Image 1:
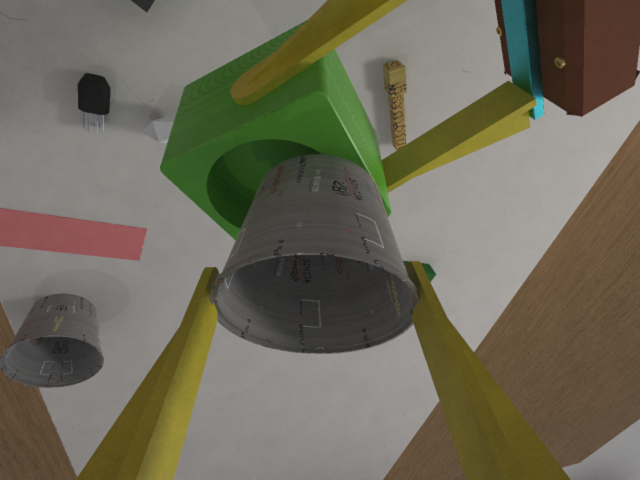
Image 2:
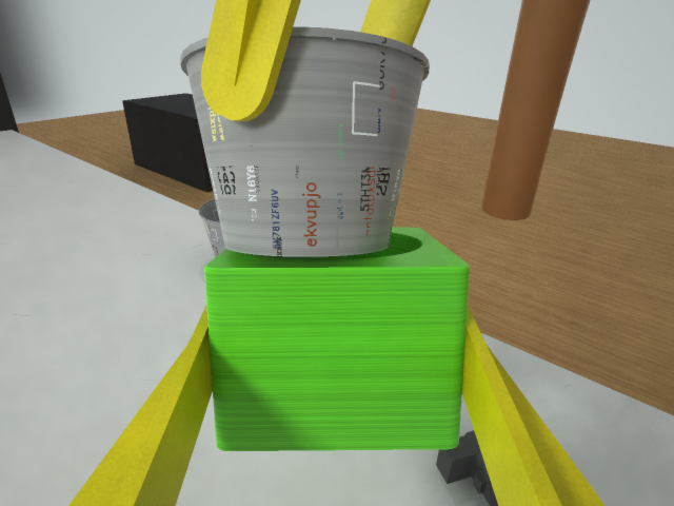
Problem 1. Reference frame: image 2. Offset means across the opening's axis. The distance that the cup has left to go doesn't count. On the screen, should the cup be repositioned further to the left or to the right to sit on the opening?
It should be repositioned further to the right.

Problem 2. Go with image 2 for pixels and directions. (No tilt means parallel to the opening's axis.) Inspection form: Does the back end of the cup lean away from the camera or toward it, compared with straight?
The back end leans 3° away from the camera.

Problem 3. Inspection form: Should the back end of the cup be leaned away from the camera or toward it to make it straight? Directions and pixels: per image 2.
The back end should be leaned 3° toward the camera.

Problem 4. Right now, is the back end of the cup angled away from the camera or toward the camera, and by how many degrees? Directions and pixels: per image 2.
Away from the camera, 3 degrees

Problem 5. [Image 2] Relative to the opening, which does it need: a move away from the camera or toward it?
away

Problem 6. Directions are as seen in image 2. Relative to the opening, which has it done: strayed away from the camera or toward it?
toward

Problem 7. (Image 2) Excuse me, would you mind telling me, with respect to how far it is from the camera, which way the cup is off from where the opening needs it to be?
Too near the camera
